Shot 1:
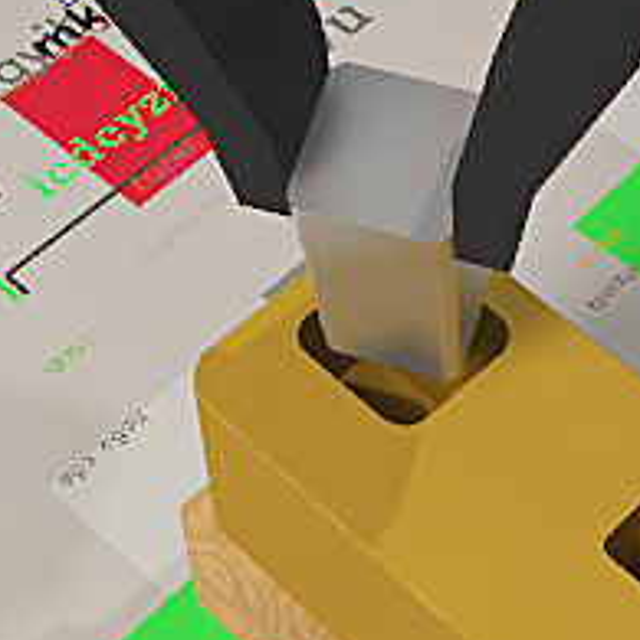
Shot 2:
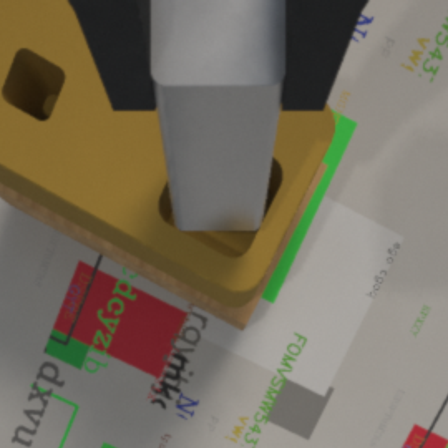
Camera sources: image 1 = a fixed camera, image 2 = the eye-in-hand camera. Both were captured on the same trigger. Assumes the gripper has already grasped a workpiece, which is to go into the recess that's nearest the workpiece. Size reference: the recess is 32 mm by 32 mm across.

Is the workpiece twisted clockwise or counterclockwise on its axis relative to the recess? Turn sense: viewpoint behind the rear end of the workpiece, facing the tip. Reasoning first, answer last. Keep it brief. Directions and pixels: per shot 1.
Across its tip, its midline runs from [342, 284] to [477, 319]
Matched to the recess, that would run from [359, 257] to [461, 347]
So it's rolled about 28° counterclockwise
So: counterclockwise

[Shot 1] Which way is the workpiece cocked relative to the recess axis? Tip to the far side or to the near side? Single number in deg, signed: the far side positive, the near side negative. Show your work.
If it were straight, the workpiece would be seen about 35° from end-on
It's seen about 22° from end-on
Its rear end leans 35 - 22 = 13° to the near side, so its tip points to the far side
So: +13

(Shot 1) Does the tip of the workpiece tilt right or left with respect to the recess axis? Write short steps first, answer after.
Tip at [409, 302]
50 mm back along its center line: [393, 182]
If it were straight, that would be at [416, 124]
The difference has a component of 20.3 px left
At about 6.3 px/mm, that's 20.3 / 6.3 = 3.2 mm
Its rear end leans asin(3.2 / 50) = 4° that way, so its tip points right
So: right

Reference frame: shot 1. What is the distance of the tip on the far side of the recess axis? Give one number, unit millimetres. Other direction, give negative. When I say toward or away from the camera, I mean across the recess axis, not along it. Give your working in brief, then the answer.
Shot 1: tip at [409, 302], recess at [403, 334]
Shot 2: tip at [218, 186], recess at [220, 191]
Let g be the gap along the axis, d the offset away from shot 1's camera, and s the offset to the right in shot 1
s ≈ 0.9 mm
In shot 1 it looks 6.1 mm out along the axis: 0.55 g + 0.83 d = 6.1
In shot 2 it looks 1.2 mm out along the axis: 0.25 g - 0.94 d - 0.25 s = 1.2
Solving: g = 9.5 mm, d = 1.0 mm
So: +1.0
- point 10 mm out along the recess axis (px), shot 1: [404, 304]
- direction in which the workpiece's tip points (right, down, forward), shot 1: [0.05, 0.34, 0.94]
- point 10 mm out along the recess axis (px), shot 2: [220, 181]
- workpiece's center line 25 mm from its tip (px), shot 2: [218, 134]
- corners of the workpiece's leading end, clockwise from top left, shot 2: [173, 142], [262, 142], [262, 231], [173, 231]
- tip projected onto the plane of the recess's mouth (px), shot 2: [218, 195]
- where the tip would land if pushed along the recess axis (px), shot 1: [408, 330]

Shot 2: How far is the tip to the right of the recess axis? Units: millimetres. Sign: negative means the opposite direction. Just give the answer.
-0.6
